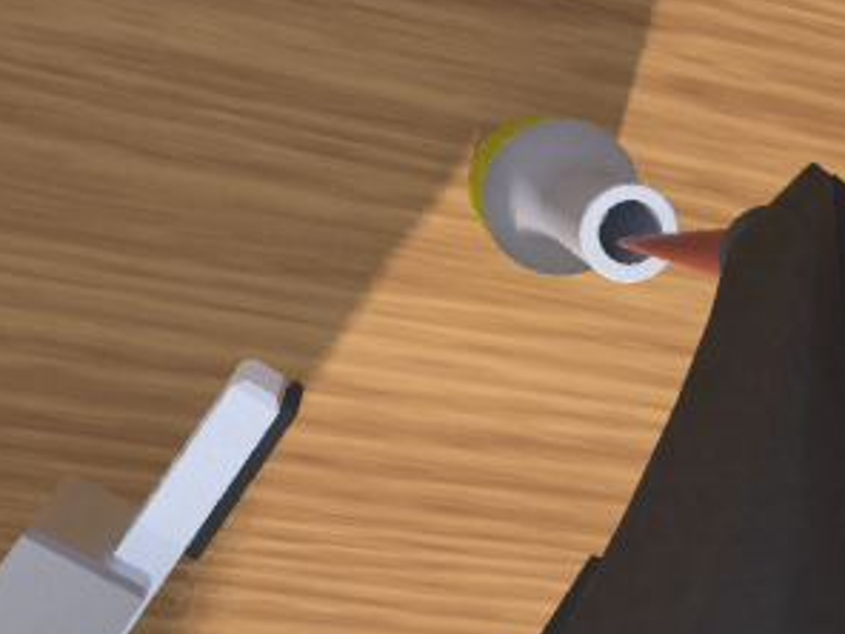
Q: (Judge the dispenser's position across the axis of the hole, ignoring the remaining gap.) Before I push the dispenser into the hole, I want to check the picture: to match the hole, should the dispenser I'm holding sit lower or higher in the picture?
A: higher

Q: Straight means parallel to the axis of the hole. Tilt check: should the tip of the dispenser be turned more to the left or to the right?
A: right

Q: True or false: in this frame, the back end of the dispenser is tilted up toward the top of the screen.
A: True

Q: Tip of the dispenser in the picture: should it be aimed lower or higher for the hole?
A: higher

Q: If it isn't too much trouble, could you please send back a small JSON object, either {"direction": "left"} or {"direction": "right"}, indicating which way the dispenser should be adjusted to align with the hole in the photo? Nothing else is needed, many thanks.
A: {"direction": "right"}

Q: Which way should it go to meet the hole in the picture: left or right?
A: Right

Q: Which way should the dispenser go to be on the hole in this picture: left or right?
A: right
